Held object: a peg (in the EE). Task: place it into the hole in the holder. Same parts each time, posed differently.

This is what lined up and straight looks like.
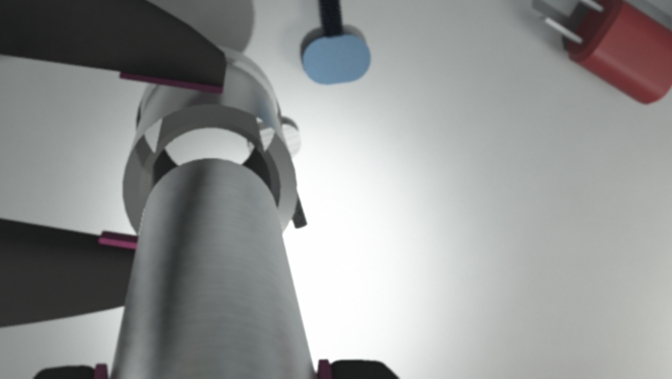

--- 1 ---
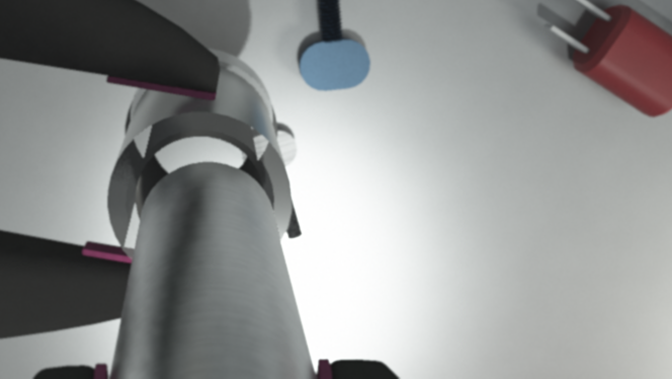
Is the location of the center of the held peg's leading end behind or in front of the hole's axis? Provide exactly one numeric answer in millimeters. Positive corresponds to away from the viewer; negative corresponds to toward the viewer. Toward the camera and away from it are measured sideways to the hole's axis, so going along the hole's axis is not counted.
1

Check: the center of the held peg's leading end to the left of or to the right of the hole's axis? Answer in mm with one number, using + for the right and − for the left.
2

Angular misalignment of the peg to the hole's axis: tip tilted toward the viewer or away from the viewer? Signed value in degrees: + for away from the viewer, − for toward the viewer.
1
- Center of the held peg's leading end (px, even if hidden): (207, 224)

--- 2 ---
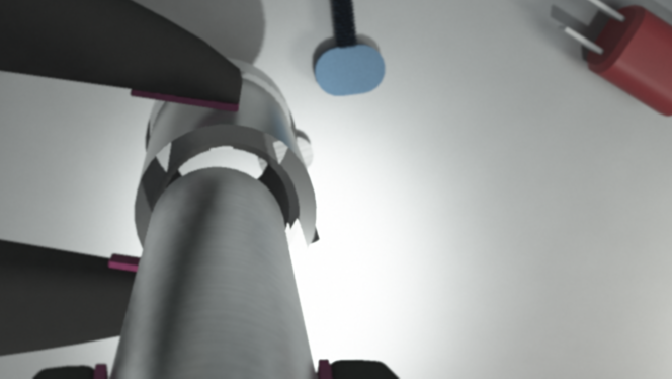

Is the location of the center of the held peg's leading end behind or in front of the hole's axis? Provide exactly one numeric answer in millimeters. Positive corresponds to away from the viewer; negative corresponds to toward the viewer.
0

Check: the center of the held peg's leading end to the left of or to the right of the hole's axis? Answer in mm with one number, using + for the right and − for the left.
-2

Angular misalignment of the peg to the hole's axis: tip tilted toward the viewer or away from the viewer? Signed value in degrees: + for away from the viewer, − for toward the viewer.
2
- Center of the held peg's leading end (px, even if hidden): (217, 229)

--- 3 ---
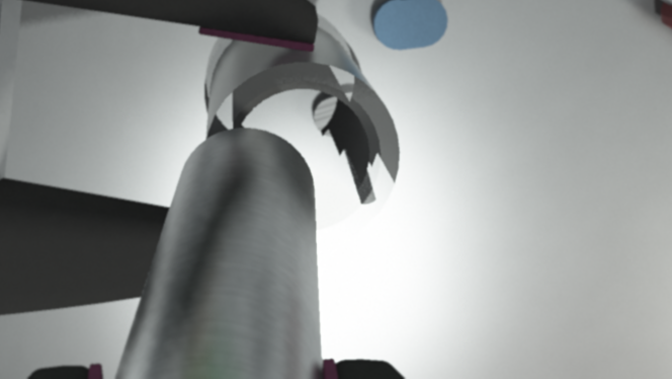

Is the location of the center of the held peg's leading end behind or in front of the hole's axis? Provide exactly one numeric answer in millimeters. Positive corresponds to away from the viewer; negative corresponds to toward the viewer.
4

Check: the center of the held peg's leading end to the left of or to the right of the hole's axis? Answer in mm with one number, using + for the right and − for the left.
-12

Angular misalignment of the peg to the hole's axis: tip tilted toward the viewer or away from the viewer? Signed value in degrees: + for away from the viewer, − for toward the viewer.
-4
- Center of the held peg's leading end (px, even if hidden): (247, 188)

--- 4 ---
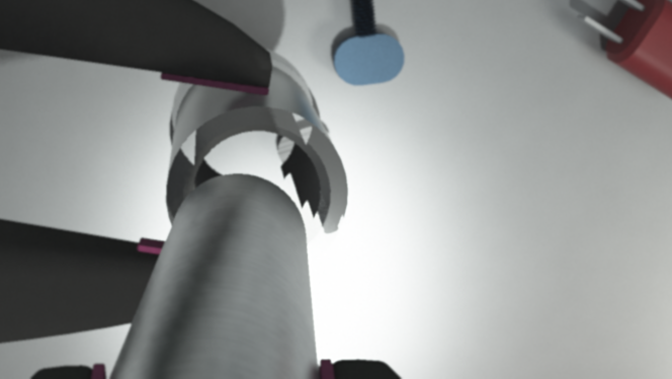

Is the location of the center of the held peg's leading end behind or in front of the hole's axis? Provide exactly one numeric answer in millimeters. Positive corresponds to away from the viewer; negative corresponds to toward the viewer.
4

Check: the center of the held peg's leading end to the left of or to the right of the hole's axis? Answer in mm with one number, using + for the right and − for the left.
-5

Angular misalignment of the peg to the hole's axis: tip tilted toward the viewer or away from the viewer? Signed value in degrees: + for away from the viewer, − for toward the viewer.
3
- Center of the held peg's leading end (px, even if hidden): (239, 236)

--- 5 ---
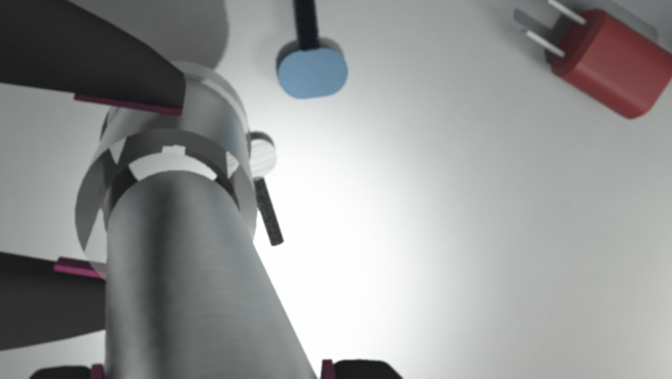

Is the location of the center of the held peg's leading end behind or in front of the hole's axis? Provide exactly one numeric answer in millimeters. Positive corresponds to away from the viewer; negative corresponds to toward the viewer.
-1

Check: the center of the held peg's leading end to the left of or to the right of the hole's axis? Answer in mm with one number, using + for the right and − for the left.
2

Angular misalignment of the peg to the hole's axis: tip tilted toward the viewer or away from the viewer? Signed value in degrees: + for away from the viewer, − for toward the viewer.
3
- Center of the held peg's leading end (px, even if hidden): (174, 233)

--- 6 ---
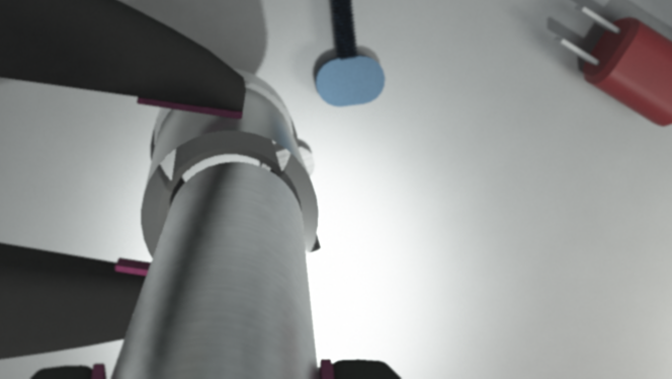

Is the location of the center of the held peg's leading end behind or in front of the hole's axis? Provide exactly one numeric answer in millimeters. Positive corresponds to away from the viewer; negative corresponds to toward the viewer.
-4

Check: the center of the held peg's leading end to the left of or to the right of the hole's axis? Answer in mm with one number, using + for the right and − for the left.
1

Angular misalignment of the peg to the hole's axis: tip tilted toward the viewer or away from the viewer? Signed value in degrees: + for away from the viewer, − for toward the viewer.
0
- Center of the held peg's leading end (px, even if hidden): (235, 224)
